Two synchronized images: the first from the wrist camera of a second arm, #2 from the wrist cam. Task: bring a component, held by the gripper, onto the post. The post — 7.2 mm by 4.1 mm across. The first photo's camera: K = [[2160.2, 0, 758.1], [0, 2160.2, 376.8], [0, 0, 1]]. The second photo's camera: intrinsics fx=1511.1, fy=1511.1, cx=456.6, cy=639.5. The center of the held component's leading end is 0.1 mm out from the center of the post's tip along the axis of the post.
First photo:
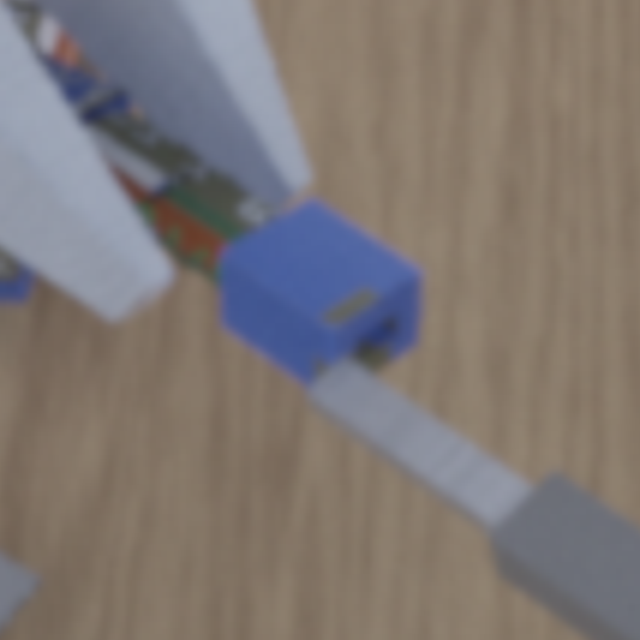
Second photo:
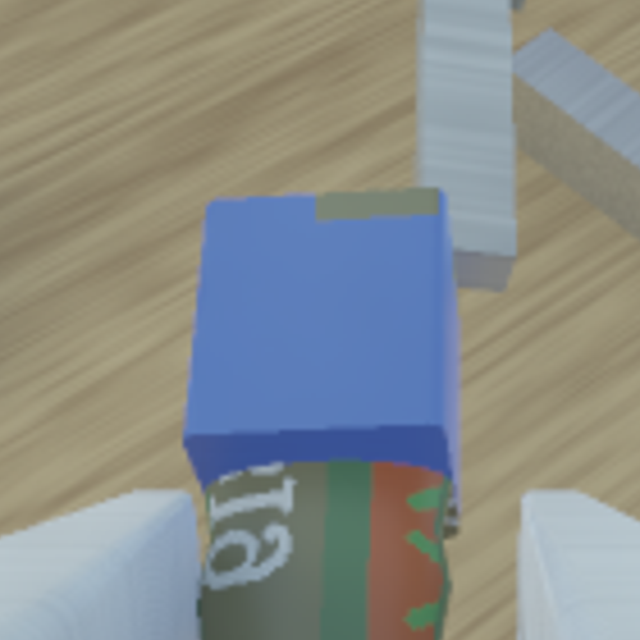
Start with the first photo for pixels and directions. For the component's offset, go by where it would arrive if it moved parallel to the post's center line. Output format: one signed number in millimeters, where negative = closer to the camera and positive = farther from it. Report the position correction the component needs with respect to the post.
-4

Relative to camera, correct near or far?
Near

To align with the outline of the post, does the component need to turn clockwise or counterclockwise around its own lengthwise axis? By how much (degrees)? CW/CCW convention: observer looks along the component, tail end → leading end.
15 degrees clockwise
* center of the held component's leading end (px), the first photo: (377, 337)
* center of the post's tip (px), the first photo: (328, 382)
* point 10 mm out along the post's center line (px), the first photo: (273, 344)
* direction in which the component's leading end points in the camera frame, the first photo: [0.79, 0.51, -0.35]
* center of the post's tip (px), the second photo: (463, 269)
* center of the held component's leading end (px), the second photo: (338, 258)
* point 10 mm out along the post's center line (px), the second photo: (464, 377)
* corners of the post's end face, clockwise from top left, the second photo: (421, 245), (516, 256), (504, 293), (412, 282)
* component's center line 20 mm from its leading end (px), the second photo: (328, 485)
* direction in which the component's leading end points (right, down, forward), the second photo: [0.00, -0.89, 0.46]
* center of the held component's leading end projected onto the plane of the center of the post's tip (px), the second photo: (338, 257)
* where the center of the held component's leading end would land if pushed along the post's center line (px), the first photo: (378, 337)

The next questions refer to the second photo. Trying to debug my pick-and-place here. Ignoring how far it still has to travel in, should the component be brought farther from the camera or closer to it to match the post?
Farther

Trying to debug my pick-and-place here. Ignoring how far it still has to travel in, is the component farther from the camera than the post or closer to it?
Closer
